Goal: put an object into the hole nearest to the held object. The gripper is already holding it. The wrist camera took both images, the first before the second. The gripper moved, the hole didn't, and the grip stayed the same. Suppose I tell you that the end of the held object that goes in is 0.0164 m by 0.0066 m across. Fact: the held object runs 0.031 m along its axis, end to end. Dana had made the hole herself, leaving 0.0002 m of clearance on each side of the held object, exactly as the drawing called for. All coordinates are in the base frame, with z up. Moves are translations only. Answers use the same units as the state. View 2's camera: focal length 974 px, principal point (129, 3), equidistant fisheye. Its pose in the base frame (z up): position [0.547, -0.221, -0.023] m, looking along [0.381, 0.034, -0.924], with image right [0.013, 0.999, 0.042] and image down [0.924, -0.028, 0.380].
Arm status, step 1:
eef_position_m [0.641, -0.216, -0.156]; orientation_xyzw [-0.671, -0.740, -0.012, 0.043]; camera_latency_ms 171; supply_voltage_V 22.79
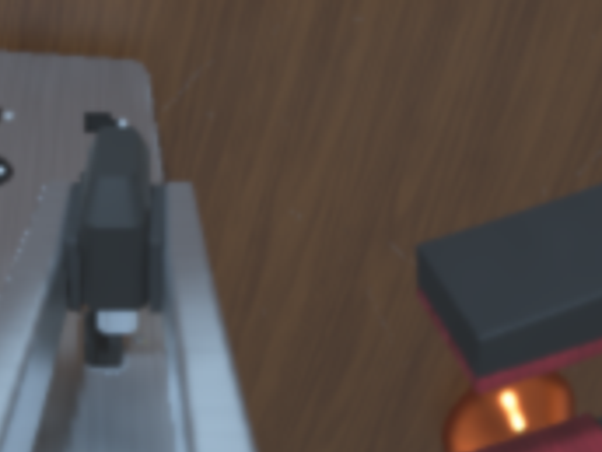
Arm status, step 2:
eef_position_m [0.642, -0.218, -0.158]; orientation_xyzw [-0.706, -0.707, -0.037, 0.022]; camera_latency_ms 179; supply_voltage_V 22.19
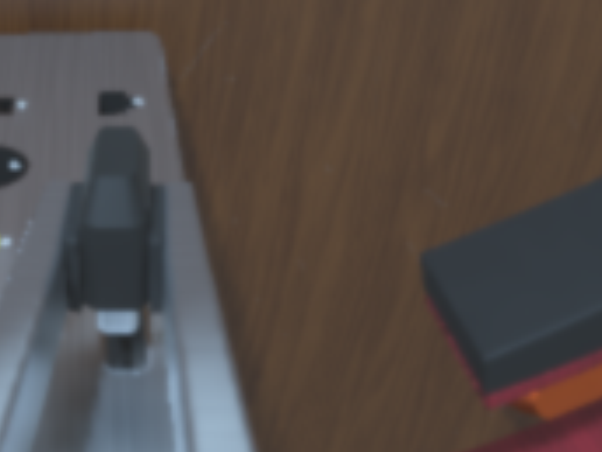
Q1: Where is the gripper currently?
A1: [0.642, -0.218, -0.158]
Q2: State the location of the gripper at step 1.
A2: [0.641, -0.216, -0.156]
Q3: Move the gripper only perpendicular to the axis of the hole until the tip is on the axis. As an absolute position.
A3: [0.642, -0.217, -0.157]
